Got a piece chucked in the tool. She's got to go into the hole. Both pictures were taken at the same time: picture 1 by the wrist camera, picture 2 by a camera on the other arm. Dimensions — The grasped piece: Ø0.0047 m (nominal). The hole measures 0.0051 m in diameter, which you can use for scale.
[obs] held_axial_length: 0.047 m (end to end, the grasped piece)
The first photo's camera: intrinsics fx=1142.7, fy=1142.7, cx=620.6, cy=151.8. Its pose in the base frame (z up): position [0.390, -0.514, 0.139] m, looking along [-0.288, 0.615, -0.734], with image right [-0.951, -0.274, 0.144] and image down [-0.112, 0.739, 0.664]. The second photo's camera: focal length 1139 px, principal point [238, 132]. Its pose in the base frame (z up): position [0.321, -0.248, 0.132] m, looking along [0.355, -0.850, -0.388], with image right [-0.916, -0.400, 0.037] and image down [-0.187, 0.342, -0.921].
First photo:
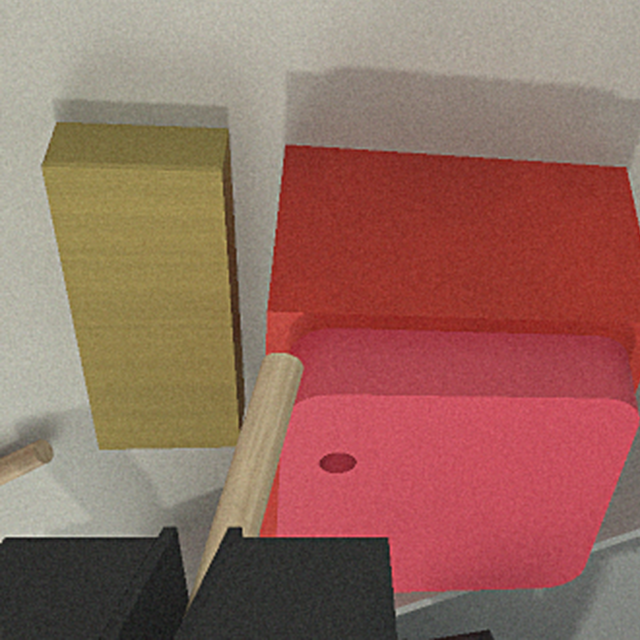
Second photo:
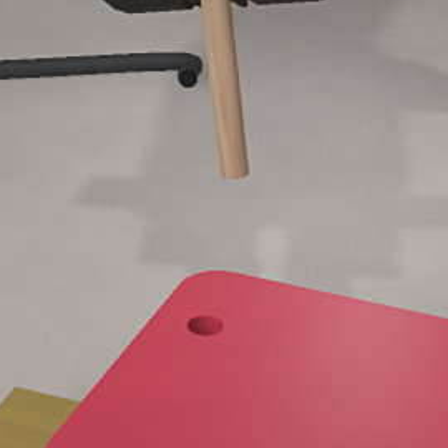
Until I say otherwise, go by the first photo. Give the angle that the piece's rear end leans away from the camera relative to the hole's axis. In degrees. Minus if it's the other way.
0
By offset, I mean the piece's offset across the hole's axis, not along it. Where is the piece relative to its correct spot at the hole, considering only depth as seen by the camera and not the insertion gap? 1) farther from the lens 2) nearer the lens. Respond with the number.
2
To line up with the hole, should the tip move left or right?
right
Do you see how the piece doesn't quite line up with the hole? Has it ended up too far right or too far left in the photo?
It's ended up too far left.
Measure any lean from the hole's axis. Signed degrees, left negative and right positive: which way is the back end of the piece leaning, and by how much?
-9°
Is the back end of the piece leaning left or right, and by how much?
Left, 9°
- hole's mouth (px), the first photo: [337, 463]
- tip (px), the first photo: [282, 365]
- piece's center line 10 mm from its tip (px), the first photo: [261, 438]
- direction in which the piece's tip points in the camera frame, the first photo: [0.00, -0.64, 0.76]
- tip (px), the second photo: [235, 173]
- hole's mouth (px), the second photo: [205, 325]
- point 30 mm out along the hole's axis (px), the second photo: [211, 127]
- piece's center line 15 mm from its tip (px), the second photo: [225, 86]
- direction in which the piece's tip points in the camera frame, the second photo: [0.10, 0.94, 0.34]
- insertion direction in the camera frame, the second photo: [-0.04, 0.92, 0.39]
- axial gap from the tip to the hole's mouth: 8.3 mm
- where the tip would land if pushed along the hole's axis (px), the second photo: [233, 219]
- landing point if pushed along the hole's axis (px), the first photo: [287, 310]
